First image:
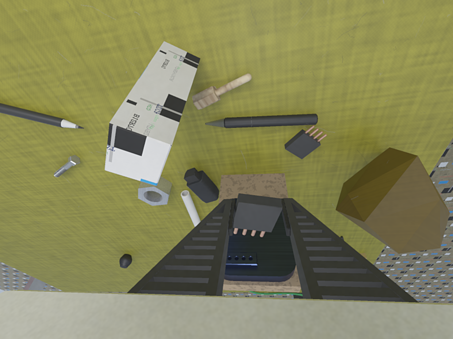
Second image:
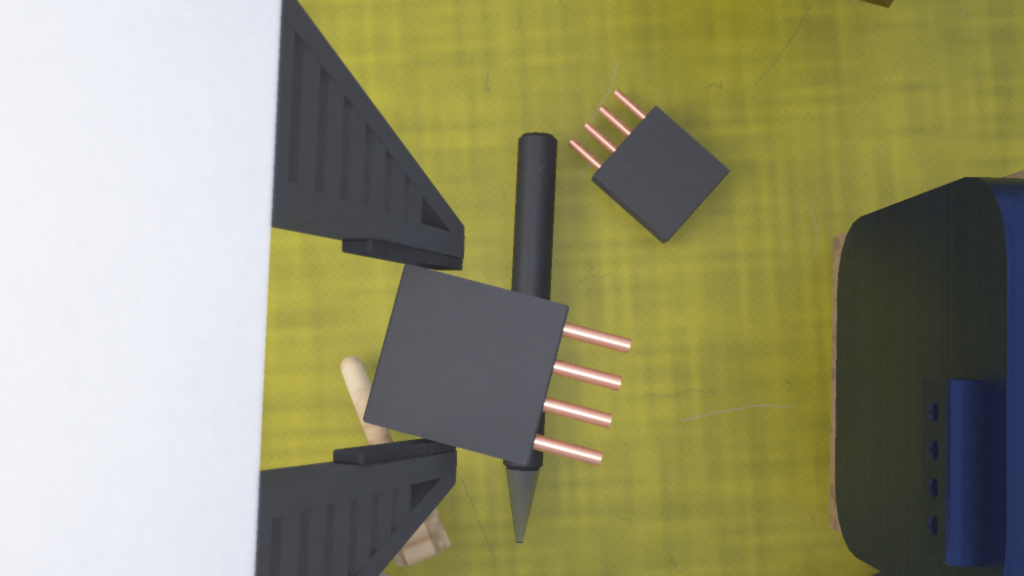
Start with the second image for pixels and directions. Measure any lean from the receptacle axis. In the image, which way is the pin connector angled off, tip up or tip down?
Tip down
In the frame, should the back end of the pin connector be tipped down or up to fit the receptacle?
down
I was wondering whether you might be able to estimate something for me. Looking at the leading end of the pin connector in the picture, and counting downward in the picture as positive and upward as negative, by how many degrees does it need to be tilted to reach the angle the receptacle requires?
-13°
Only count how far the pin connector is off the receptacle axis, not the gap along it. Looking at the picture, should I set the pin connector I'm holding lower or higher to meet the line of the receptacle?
lower
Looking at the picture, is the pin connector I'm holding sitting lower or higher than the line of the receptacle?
higher
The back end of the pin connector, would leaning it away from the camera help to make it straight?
No
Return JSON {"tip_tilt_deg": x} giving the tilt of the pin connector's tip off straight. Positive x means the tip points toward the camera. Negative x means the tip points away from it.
{"tip_tilt_deg": 2}
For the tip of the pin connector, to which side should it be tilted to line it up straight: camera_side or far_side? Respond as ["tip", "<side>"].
["tip", "far_side"]
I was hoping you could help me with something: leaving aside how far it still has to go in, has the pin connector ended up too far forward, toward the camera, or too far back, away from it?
forward
